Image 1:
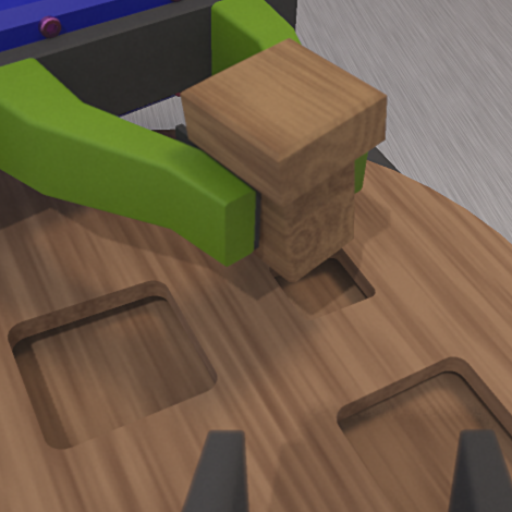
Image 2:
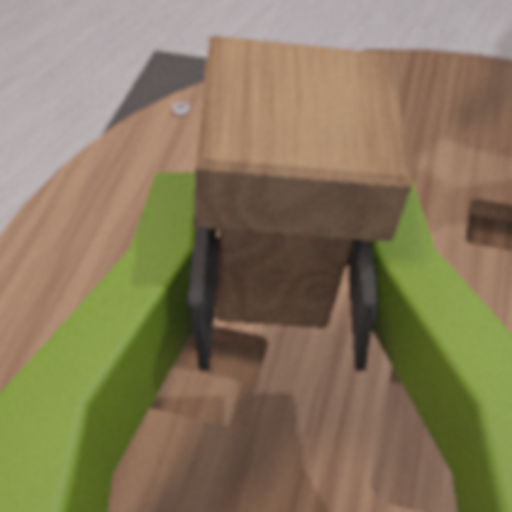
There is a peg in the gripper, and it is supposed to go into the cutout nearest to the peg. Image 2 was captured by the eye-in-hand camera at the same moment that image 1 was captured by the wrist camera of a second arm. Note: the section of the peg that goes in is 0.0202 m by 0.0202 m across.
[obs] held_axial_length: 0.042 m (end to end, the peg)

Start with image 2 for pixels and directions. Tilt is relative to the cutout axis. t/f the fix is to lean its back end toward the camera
false
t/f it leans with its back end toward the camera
true
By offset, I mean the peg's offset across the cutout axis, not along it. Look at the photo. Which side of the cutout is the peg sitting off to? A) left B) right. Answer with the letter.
B
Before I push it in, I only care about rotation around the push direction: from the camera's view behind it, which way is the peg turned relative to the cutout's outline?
Counterclockwise
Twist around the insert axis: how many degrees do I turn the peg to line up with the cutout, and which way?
14°, clockwise
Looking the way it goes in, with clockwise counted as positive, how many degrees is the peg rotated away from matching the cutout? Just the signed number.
-14
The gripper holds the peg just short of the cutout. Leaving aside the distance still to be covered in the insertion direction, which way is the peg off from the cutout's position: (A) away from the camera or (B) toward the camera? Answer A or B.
A
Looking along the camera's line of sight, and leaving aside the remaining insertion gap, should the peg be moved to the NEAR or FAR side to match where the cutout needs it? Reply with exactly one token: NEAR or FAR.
NEAR
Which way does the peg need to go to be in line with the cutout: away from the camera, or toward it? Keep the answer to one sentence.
It needs to go toward the camera.
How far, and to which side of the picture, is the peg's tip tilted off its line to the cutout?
7° to the left
